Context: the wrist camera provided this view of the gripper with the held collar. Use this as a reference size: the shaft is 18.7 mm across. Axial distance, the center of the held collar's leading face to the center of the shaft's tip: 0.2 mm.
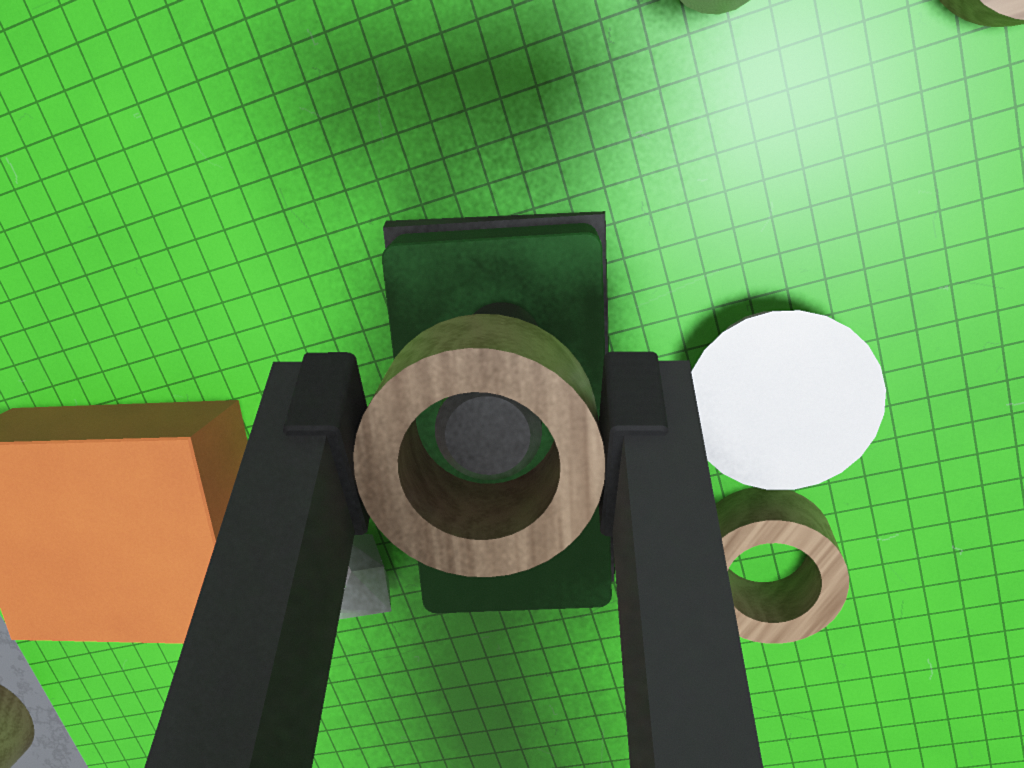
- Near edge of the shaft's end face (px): (493, 396)
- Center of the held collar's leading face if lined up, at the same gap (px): (487, 436)
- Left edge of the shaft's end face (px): (445, 429)
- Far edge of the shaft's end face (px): (481, 474)
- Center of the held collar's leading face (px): (486, 419)
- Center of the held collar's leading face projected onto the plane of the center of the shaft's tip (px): (486, 419)
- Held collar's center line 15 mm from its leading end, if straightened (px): (480, 456)
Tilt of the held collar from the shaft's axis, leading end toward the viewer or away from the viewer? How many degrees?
0.0 degrees
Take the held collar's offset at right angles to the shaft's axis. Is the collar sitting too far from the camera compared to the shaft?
No
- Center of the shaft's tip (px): (487, 436)
